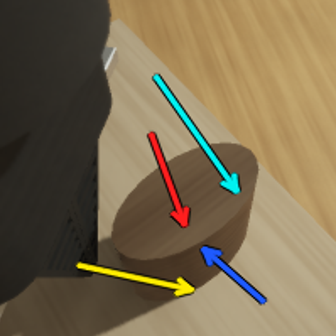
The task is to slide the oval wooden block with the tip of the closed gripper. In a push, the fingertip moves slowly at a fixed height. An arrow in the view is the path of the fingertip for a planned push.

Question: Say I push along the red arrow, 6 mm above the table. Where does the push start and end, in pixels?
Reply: From [151, 134] to [184, 223]

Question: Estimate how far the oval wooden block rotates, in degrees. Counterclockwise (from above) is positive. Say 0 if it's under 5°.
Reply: 0
